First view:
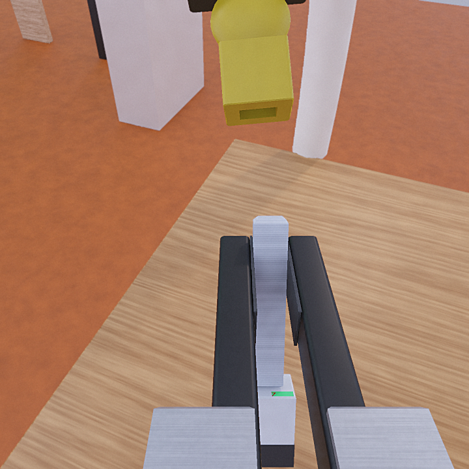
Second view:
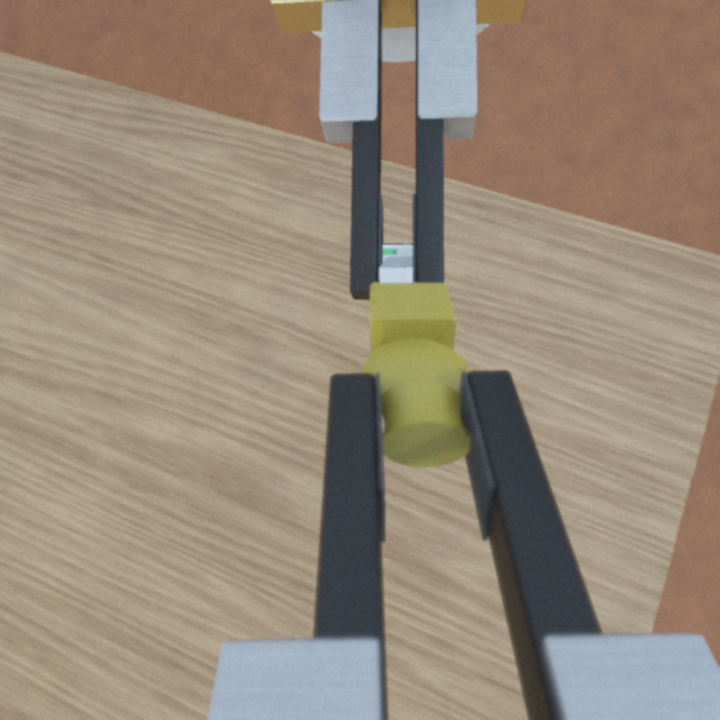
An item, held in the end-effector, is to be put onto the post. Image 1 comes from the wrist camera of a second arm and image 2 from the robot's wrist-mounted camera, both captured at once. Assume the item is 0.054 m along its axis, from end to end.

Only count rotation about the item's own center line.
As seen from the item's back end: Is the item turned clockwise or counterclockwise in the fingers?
Clockwise
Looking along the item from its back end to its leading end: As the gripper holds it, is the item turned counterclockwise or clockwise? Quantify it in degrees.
1.5° clockwise
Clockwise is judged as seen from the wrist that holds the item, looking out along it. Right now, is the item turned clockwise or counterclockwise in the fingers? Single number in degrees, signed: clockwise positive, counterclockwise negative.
1.5
